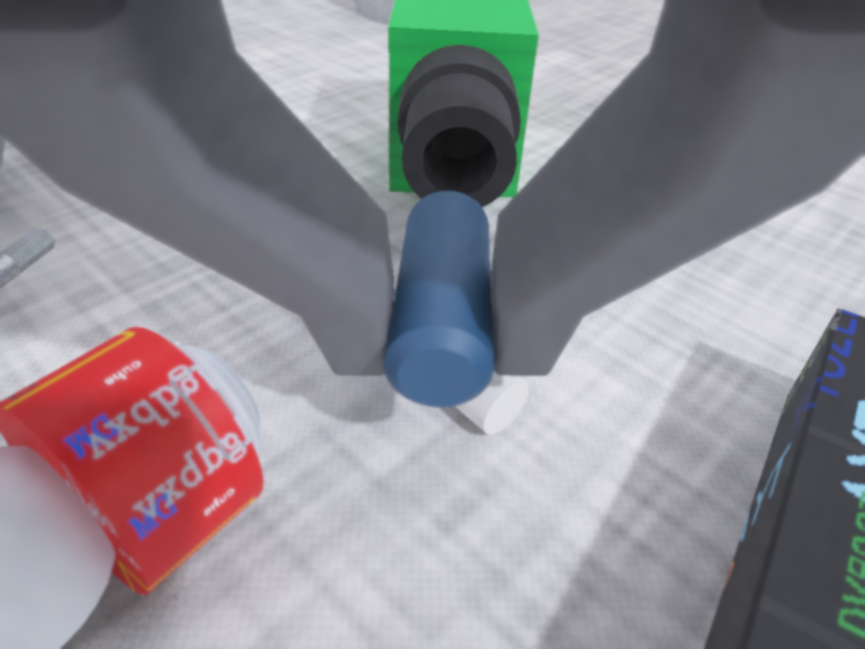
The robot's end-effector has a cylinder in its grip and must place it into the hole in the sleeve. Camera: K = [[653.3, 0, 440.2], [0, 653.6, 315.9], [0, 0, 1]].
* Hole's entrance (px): (459, 162)
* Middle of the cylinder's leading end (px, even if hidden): (448, 222)
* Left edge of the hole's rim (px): (422, 162)
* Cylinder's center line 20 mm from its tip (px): (443, 287)
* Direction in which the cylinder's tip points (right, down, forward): [0.04, -0.61, 0.79]
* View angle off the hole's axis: 27°
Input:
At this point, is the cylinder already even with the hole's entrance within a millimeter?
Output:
No
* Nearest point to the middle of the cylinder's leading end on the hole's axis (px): (459, 215)
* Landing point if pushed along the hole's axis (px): (449, 168)
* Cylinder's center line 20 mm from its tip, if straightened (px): (446, 292)
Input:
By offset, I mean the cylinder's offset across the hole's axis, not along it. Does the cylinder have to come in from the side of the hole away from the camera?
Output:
Yes
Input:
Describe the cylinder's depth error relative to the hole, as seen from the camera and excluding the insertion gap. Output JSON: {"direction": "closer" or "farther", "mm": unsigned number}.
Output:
{"direction": "farther", "mm": 1.5}
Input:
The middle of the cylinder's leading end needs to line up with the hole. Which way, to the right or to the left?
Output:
Right
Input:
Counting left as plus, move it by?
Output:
-2.0 mm
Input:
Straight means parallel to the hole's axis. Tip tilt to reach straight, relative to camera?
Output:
2° toward the camera.
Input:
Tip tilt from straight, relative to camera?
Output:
2° away from the camera.
